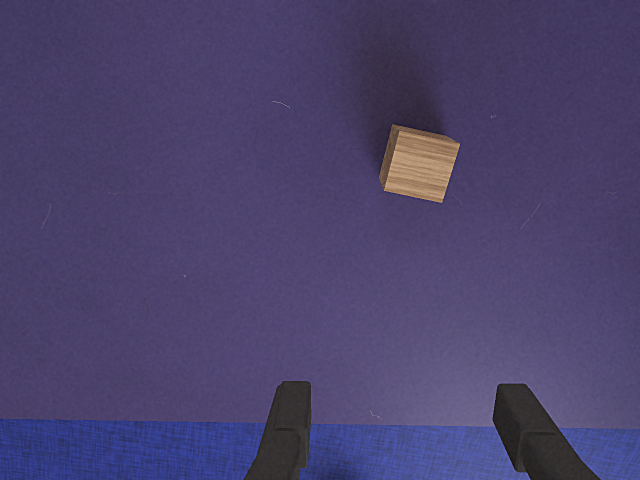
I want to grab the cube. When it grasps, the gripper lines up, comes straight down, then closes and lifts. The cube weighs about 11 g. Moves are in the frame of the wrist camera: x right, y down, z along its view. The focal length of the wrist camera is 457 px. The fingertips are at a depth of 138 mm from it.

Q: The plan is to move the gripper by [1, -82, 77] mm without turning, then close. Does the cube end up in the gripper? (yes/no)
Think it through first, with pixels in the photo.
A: Open fingertips: [316, 170] and [434, 169]
Their height above the table: 7 mm
Way in: a finger hits the cube at [446, 162].
Answer: no
